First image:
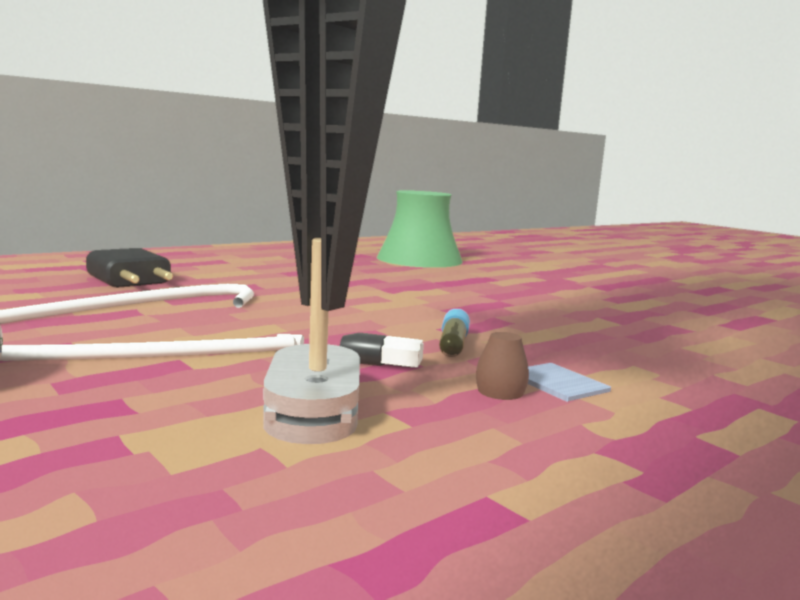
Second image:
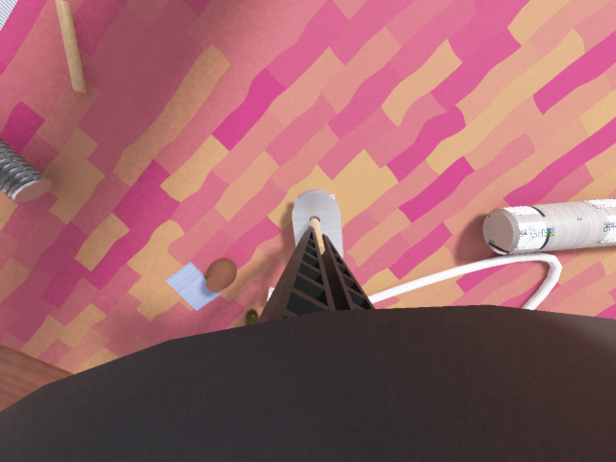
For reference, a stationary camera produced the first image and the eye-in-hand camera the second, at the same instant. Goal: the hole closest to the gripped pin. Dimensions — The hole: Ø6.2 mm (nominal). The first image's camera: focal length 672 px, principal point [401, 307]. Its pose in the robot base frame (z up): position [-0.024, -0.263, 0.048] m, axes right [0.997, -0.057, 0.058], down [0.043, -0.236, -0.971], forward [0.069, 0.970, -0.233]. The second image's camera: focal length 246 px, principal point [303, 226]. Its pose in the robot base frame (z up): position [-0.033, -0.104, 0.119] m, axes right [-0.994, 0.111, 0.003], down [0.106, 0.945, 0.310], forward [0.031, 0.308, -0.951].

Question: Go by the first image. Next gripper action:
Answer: It's lined up and straight, so push it straight in.
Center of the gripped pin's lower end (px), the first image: [317, 369]
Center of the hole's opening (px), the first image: [316, 378]
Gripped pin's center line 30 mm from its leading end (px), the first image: [320, 275]
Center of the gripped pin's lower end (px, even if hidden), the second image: [314, 222]
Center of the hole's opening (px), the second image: [314, 221]
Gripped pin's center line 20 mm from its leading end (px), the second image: [316, 234]
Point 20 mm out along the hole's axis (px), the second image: [316, 232]
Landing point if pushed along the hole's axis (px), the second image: [314, 221]
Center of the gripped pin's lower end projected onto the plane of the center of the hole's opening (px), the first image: [317, 378]
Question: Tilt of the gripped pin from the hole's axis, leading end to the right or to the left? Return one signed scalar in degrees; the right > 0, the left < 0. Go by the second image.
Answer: 0
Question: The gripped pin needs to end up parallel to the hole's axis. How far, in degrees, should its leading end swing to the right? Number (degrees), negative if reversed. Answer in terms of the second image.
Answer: 0
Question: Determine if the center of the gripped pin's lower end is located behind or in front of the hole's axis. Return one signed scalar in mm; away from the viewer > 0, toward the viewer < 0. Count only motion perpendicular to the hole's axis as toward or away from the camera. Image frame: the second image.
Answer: 0.0
